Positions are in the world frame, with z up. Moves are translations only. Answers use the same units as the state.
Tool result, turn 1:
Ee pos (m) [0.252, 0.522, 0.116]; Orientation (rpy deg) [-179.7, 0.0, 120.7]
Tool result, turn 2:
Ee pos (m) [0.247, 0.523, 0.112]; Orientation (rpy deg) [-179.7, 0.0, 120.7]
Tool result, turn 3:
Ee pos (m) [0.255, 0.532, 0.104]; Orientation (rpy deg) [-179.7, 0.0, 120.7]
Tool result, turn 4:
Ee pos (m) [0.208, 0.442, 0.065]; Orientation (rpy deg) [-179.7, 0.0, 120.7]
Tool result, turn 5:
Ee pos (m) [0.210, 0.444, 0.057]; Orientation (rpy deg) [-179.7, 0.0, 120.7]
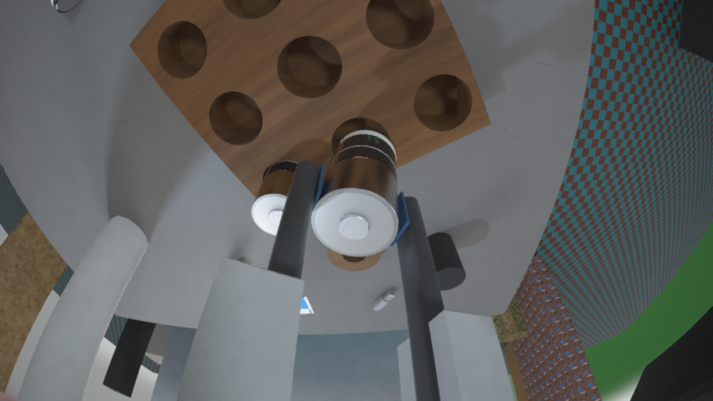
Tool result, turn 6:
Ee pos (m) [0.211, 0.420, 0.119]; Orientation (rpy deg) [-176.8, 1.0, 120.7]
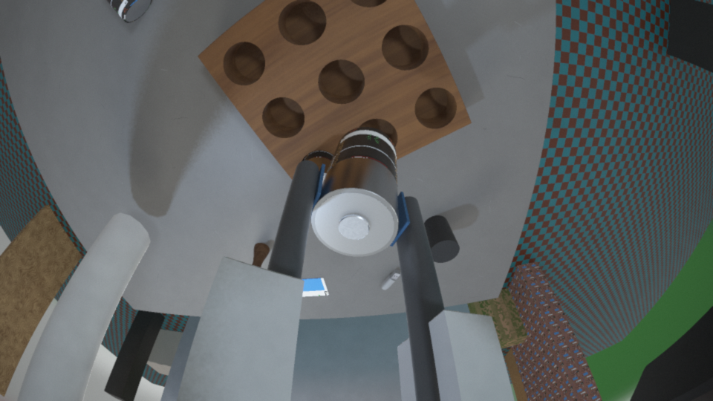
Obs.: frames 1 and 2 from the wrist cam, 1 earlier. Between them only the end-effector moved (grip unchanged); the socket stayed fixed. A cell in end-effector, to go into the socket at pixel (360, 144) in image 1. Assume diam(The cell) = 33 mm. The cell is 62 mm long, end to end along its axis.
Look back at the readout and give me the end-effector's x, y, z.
[0.211, 0.420, 0.119]
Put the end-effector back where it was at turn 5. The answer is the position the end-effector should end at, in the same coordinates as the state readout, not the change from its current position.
[0.210, 0.444, 0.057]
